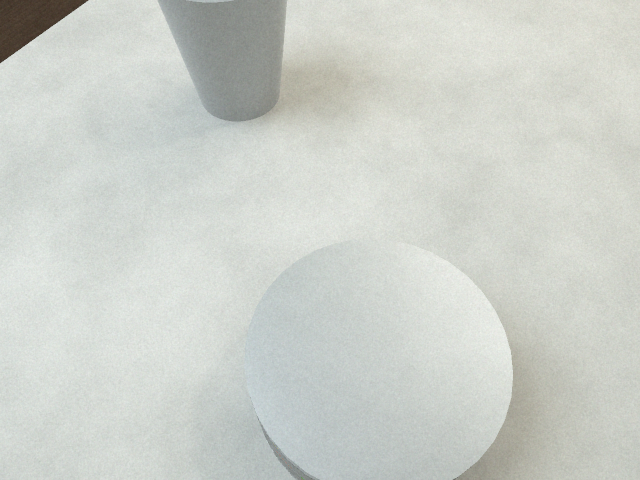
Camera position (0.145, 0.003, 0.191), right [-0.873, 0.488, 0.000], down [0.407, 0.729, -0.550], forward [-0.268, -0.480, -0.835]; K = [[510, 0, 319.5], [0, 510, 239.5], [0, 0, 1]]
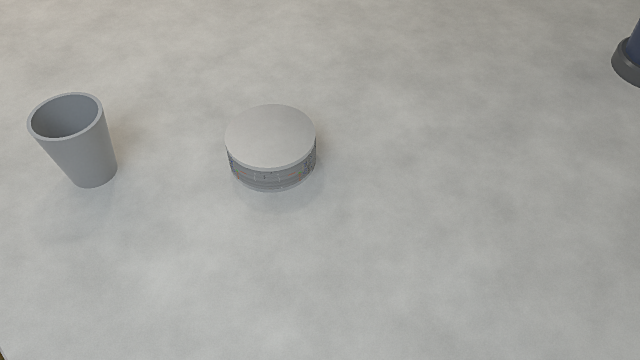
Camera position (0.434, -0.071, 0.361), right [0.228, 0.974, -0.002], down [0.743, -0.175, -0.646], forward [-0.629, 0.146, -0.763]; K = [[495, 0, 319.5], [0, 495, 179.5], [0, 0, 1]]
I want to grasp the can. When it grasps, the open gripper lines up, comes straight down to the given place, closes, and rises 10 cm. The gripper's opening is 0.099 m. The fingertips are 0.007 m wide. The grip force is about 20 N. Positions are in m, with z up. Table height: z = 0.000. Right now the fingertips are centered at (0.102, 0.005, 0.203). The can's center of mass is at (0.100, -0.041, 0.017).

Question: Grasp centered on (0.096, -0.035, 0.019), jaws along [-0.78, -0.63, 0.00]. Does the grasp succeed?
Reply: Yes
